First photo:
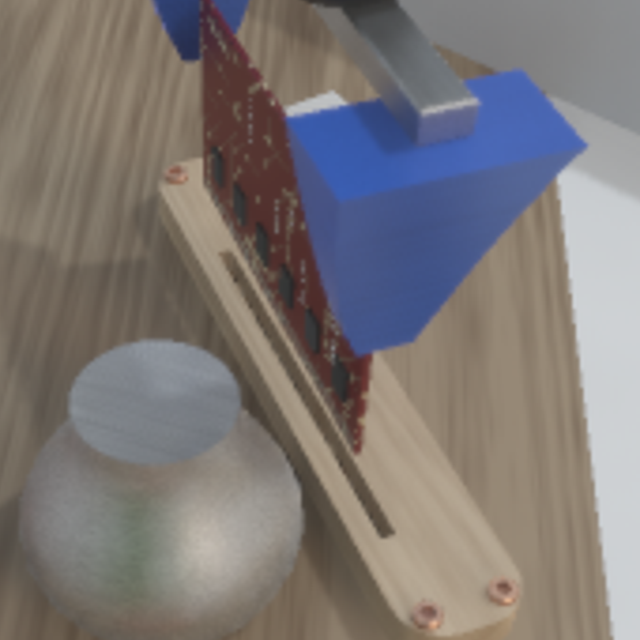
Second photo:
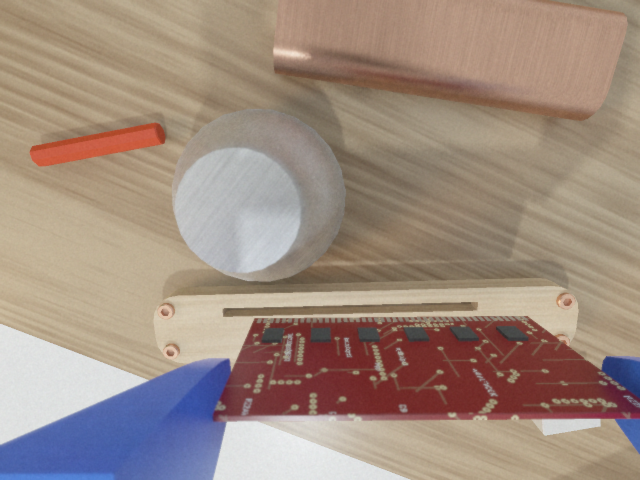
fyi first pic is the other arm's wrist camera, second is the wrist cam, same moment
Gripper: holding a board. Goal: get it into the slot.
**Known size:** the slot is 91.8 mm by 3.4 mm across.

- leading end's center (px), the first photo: (275, 307)
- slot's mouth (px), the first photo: (299, 380)
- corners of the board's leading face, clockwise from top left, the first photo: (207, 192), (213, 190), (356, 445), (349, 447)
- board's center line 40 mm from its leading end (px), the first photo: (280, 148)
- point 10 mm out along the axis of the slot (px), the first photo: (301, 347)
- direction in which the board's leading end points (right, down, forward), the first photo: [0.01, 0.60, 0.80]
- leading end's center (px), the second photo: (390, 318)
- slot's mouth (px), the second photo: (349, 309)
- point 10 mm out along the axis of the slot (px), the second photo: (351, 321)
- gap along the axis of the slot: 10 mm
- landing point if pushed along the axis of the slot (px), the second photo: (385, 306)
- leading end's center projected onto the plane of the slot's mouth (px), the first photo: (273, 343)

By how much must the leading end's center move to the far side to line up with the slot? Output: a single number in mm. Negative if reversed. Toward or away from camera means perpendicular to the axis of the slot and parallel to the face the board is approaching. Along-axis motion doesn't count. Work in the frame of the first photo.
-11

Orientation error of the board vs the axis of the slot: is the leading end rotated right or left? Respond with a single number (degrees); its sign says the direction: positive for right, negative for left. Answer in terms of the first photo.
1

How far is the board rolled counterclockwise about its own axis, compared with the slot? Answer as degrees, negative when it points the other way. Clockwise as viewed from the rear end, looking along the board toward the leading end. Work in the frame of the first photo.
-1
